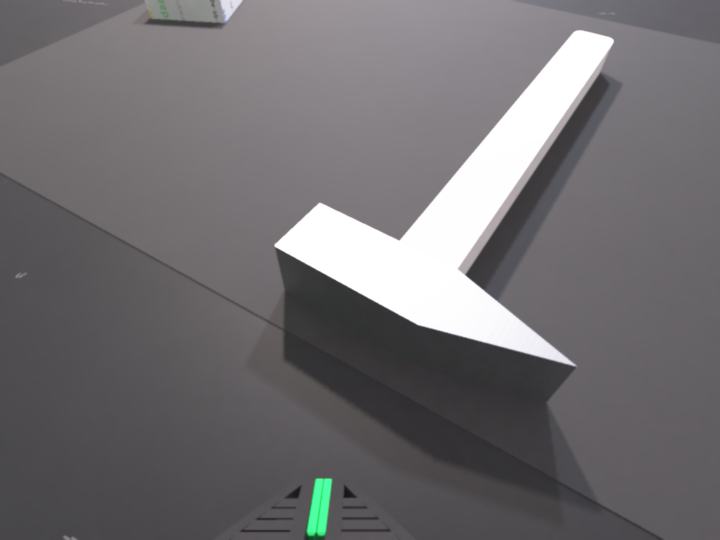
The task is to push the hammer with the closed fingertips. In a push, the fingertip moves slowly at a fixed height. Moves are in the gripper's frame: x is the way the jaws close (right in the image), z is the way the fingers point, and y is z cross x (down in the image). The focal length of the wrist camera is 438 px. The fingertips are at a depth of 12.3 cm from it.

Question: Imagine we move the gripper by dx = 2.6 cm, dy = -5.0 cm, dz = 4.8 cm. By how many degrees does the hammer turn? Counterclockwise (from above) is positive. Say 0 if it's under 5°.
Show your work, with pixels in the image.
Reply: The push goes from [324, 485] to [402, 287].
In the image, it goes mostly up.
The center of mass is at [414, 267]. Projected to the push's height, it's at [416, 254].
The push's line passes through the center of mass.
Pushing up, through the center of mass, slides it with almost no turn.
Answer: 0

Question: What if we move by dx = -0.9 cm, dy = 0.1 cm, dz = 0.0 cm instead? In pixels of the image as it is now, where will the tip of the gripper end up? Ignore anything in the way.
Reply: [290, 489]
